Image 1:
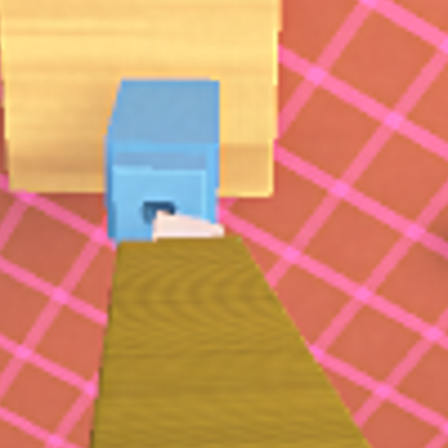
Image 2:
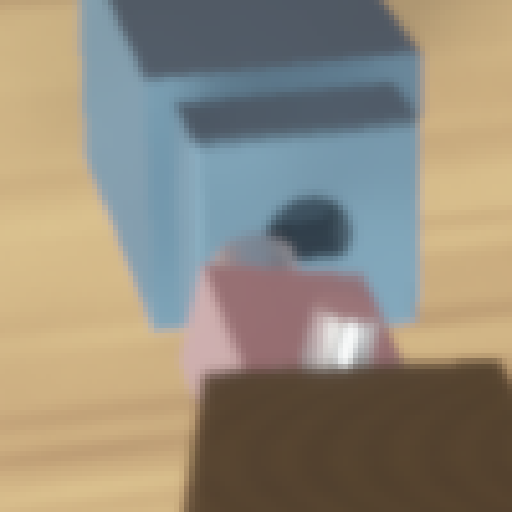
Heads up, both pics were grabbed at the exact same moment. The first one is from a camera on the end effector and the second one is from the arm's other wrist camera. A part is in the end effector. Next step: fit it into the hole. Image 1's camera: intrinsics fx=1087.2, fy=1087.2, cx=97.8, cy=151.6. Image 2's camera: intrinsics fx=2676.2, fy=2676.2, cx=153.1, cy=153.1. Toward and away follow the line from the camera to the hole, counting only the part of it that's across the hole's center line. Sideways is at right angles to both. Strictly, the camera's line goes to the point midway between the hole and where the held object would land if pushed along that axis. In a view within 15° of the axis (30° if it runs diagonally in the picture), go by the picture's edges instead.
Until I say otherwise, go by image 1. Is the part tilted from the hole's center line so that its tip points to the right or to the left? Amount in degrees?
Right, 1°
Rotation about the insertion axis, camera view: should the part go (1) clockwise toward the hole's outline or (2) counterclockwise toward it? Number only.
2
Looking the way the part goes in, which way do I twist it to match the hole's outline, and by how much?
Counterclockwise, 12°
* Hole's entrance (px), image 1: x=158, y=211
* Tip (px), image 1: x=187, y=224
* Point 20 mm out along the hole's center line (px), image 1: x=150, y=272
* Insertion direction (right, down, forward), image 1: [0.11, -0.42, 0.90]
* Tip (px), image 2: x=250, y=269
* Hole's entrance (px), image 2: x=308, y=236
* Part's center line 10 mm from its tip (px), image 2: x=285, y=350
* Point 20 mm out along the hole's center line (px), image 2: x=384, y=375
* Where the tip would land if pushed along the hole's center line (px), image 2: x=238, y=243
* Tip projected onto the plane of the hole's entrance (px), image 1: x=187, y=213
